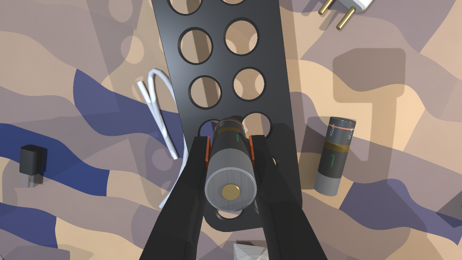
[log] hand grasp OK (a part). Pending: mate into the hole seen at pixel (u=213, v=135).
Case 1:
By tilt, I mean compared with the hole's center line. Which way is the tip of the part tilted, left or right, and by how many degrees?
Left, 3.4 degrees
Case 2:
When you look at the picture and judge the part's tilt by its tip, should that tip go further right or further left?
The tip should go further right.
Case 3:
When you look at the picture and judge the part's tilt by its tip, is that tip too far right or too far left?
The tip is too far left.
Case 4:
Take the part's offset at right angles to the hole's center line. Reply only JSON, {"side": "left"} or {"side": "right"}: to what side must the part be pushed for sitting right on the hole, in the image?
{"side": "left"}
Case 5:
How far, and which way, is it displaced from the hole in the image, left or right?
10 mm right
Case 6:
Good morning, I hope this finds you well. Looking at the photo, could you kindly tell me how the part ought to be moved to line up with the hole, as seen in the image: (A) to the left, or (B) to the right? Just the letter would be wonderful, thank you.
A
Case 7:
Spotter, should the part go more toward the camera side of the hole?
No
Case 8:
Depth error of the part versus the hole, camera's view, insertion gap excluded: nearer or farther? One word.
nearer
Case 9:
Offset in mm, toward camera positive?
8 mm
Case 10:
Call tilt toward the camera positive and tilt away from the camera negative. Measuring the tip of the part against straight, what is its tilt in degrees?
+4.2°
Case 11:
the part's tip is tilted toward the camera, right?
yes
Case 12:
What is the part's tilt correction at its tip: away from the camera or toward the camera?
The tip needs 4.2° away from the camera.
